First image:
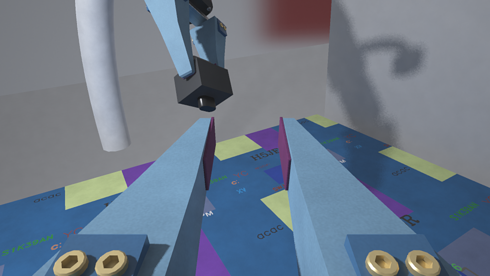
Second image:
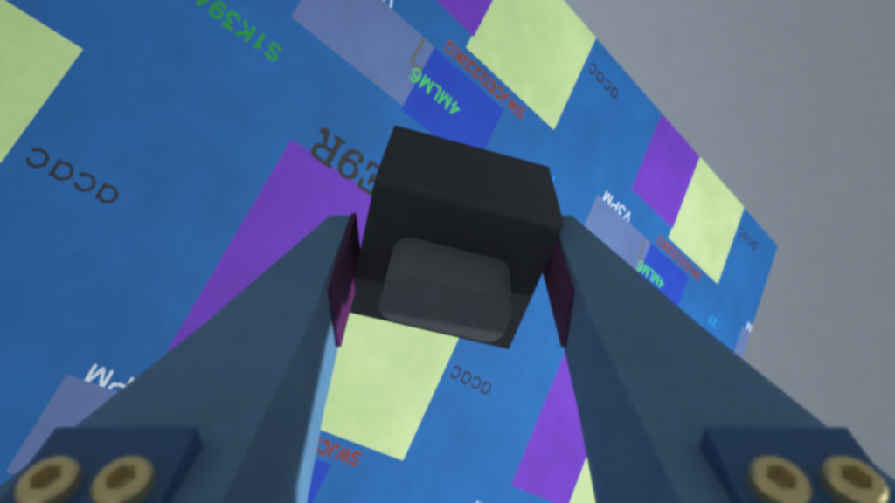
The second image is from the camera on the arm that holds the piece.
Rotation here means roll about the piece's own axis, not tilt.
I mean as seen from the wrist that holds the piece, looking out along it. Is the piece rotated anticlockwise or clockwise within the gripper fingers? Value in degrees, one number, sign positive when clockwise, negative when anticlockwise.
15

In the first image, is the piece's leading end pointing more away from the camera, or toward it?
Toward

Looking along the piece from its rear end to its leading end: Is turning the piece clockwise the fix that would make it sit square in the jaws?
No

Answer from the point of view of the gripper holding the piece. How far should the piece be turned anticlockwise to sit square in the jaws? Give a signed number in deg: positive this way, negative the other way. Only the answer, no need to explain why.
15

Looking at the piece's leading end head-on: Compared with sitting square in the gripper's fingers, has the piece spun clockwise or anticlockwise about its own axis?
Anticlockwise
